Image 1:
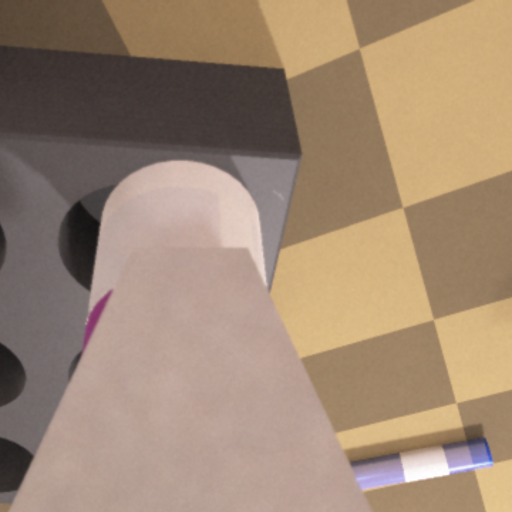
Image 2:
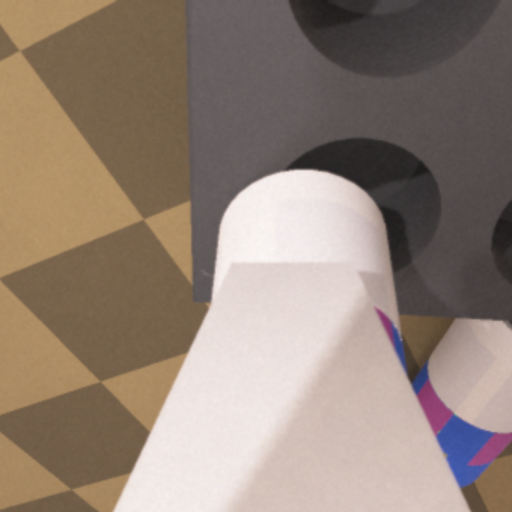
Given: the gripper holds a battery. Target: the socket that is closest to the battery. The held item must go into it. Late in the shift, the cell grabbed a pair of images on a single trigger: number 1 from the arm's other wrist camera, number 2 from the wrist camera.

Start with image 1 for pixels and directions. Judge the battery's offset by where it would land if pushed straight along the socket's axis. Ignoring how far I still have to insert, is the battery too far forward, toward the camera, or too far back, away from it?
It's too far forward.
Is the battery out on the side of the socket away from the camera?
No
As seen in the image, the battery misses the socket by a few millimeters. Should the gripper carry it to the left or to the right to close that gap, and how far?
To the left, 9.3 mm
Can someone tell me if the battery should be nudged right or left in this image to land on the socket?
It should be nudged left.
